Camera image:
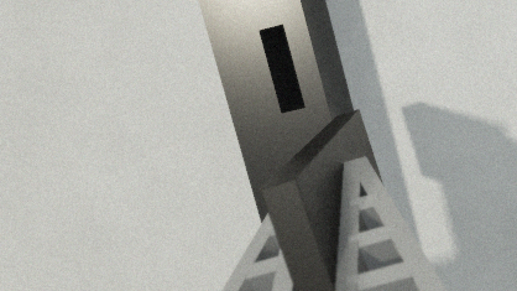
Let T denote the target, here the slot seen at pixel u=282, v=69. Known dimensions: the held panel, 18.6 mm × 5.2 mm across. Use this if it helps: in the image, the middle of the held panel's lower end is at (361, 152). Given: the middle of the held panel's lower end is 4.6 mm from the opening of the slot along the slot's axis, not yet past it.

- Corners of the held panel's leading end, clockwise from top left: (336, 115), (359, 108), (384, 188), (362, 195)
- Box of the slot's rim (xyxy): [258, 24, 305, 113]
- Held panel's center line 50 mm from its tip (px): (325, 208)
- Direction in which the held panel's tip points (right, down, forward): [0.10, -0.19, 0.98]
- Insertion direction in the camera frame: [0.10, -0.19, 0.98]
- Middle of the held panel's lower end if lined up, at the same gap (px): (277, 70)
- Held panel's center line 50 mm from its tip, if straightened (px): (325, 208)
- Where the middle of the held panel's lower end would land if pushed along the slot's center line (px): (363, 148)
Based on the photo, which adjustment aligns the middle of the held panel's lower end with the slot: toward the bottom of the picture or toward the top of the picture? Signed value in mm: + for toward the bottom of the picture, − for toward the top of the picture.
-17.7
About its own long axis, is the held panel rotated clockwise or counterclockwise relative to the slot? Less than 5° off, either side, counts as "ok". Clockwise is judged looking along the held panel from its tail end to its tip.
ok
